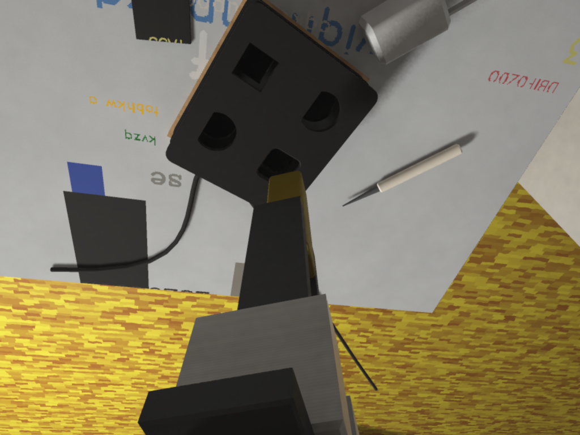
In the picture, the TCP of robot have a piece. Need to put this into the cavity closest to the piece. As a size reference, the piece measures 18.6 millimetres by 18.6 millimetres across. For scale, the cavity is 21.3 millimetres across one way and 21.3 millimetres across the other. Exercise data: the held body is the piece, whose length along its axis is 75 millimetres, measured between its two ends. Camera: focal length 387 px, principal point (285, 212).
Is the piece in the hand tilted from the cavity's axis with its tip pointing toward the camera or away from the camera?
Away
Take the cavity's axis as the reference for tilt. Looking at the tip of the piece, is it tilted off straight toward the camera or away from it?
Away
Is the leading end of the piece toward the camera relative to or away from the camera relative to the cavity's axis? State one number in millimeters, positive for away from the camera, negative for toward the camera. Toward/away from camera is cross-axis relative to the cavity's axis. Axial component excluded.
-0.8
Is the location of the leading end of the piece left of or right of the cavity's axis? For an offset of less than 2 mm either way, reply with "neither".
Right
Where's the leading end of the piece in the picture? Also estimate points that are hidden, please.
(288, 187)
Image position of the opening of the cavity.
(278, 168)
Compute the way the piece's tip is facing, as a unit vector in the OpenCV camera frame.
[0.00, -0.46, 0.89]
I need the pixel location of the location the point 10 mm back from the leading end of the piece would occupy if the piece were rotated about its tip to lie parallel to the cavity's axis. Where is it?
(290, 196)
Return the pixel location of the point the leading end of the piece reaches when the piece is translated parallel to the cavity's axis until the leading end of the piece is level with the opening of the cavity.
(283, 166)
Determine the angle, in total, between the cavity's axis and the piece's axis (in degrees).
8°
